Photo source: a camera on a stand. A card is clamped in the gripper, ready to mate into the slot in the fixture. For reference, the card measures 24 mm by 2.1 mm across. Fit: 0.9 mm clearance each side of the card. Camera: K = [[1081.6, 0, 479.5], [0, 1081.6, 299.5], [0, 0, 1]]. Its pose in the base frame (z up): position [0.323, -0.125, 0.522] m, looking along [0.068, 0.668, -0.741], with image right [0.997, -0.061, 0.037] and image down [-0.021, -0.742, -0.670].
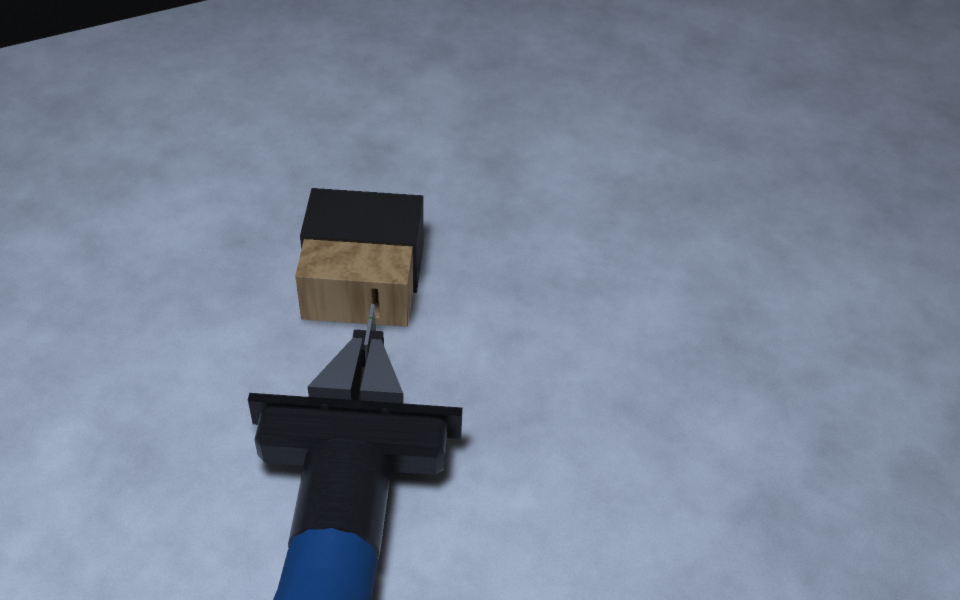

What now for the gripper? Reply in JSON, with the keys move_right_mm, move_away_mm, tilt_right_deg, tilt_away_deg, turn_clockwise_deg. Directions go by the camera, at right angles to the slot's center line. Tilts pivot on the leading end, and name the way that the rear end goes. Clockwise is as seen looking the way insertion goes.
{"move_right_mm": -0.2, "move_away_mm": -0.3, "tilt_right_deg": 0, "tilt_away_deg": 0, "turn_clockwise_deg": 0}
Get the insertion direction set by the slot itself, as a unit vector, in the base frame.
[0.12, 0.99, 0.00]
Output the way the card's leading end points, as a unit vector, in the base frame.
[0.12, 0.99, 0.00]
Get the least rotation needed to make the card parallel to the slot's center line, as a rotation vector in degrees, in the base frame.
[0, 0, 0]
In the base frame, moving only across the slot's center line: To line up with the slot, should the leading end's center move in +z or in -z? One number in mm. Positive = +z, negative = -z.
+0.3
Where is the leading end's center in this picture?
[373, 317]
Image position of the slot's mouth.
[375, 303]
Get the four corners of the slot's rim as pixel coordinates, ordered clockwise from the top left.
[371, 289], [377, 289], [379, 317], [373, 317]
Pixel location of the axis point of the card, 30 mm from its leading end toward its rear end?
[367, 355]
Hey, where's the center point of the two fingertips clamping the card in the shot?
[369, 339]
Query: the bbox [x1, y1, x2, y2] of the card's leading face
[371, 303, 376, 330]
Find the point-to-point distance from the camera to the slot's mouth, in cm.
67.1 cm
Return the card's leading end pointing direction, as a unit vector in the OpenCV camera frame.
[0.06, -0.74, 0.67]
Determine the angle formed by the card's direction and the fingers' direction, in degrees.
0°
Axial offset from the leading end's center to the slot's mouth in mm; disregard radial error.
10.9 mm
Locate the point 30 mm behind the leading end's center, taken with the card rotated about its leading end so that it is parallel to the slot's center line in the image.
[367, 355]
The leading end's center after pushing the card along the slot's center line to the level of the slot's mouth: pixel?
[375, 303]
